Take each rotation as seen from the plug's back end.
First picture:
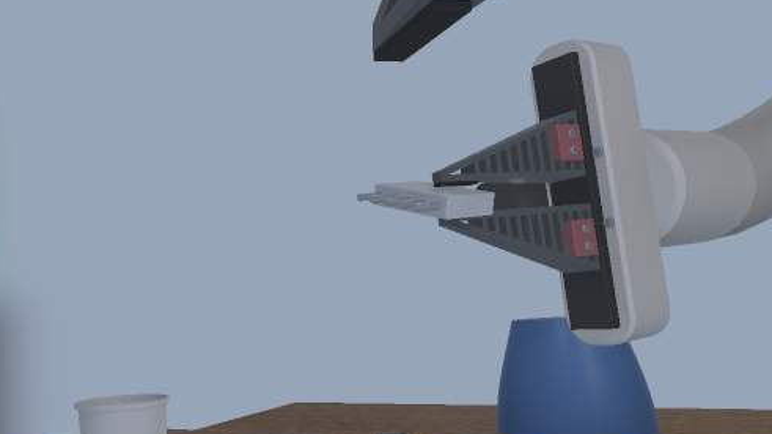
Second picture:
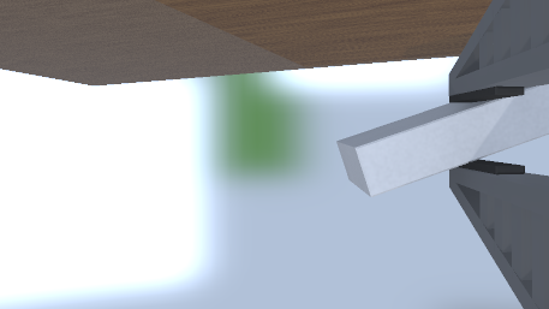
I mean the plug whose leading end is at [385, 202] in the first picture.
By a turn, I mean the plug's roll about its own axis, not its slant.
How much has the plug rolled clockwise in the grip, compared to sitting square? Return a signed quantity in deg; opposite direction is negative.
-18
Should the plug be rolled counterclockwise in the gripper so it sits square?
no
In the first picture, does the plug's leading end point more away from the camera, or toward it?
toward
